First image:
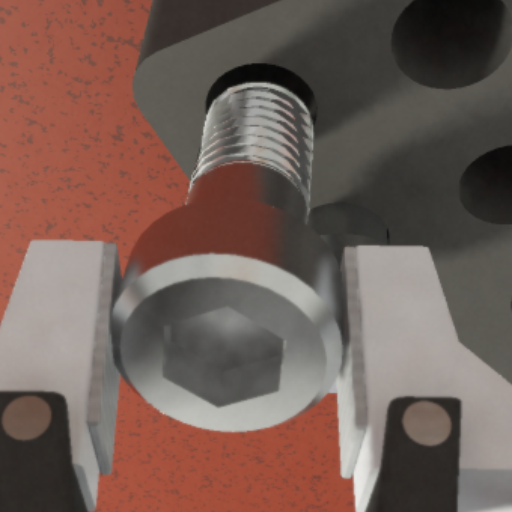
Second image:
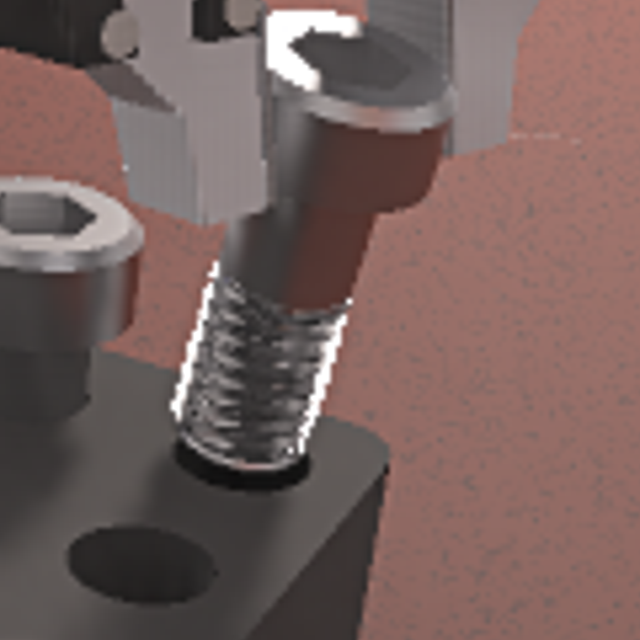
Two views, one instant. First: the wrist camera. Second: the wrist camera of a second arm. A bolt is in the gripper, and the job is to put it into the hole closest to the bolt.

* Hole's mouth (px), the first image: (261, 110)
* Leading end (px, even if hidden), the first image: (260, 128)
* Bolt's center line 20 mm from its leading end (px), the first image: (247, 204)
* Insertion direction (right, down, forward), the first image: [0.06, -0.72, 0.69]
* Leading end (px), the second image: (236, 435)
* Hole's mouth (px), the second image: (242, 457)
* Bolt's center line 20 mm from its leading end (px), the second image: (280, 289)
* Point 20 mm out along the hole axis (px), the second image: (264, 300)
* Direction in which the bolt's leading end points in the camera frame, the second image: [-0.19, 0.81, 0.55]
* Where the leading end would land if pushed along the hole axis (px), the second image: (234, 452)
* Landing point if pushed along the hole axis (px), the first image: (261, 118)
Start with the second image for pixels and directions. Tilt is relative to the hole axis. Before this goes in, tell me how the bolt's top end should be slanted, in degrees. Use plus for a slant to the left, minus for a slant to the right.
+8°
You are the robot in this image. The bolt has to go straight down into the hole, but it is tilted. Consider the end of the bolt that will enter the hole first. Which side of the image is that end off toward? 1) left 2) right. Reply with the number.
1
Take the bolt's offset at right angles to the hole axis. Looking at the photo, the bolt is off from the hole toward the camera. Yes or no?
No
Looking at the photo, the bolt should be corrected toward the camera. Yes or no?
Yes
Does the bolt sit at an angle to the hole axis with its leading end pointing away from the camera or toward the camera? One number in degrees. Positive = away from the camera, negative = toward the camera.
6
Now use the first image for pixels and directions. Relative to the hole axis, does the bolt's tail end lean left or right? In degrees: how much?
Left, 2 deg
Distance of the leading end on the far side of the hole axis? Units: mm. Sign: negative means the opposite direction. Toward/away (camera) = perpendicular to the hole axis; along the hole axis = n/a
1.5
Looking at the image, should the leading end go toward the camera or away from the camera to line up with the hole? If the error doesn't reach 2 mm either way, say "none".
none
